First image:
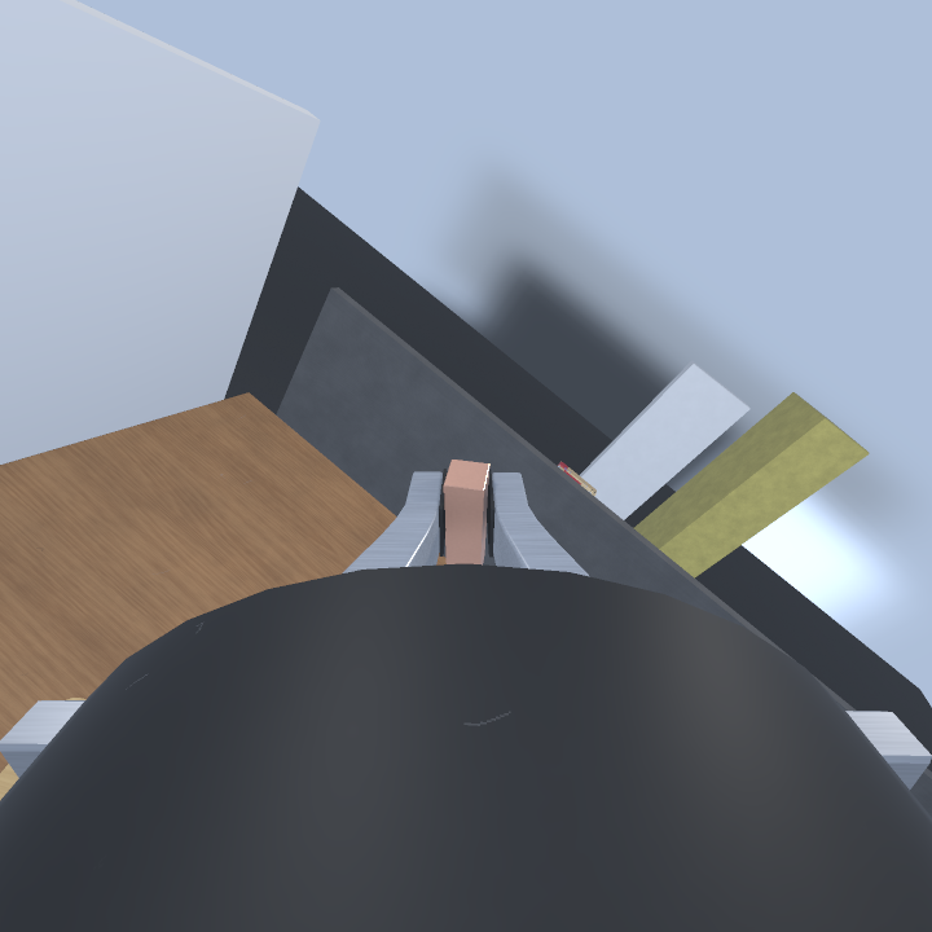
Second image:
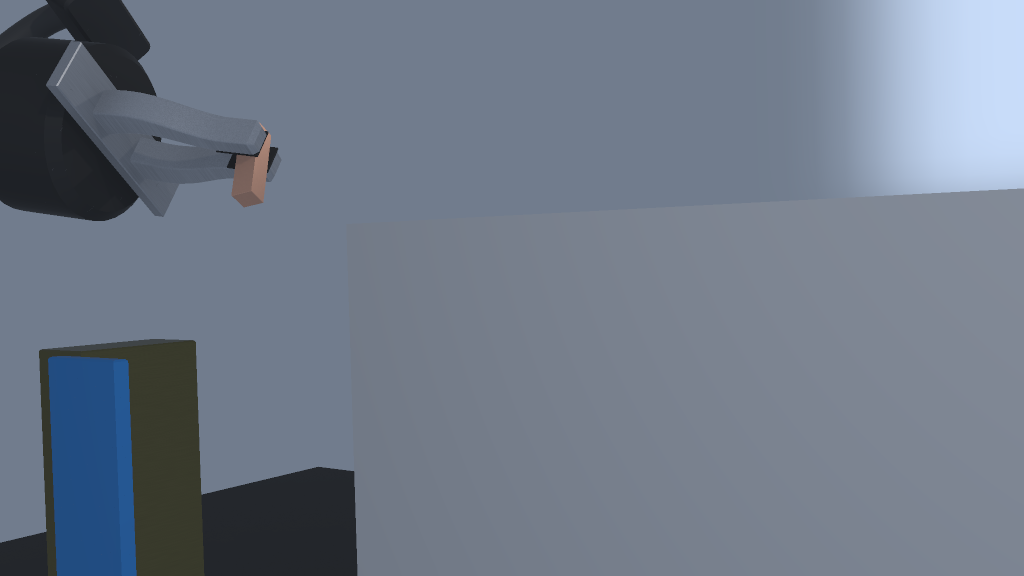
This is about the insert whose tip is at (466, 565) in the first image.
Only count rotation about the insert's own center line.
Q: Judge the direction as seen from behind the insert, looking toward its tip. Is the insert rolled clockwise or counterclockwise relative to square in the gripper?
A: clockwise

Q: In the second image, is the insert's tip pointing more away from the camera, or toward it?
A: toward

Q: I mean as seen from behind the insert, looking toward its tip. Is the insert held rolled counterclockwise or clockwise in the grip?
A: clockwise
